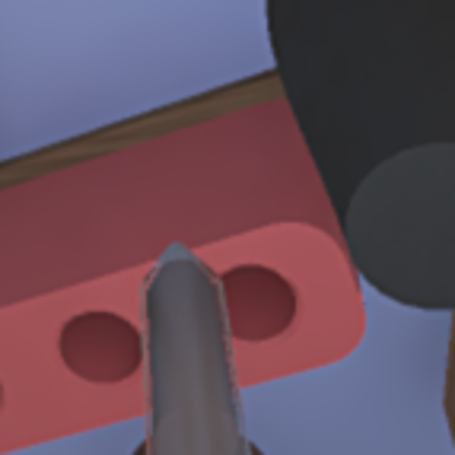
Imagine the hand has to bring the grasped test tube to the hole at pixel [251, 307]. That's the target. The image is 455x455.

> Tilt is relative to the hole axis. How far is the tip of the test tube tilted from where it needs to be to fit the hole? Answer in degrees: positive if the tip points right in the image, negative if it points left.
-7.2°
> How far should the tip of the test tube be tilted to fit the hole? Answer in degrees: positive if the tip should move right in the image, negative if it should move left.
+7.2°
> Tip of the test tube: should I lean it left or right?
Right.
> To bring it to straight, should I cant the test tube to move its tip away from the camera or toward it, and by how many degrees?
Tip away from the camera, 3.6°
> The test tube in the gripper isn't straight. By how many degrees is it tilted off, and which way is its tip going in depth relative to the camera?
3.6°, tip toward the camera
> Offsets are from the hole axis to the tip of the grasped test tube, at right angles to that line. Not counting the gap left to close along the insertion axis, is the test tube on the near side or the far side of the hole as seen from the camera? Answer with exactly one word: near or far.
near
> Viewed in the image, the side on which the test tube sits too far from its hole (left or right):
Left
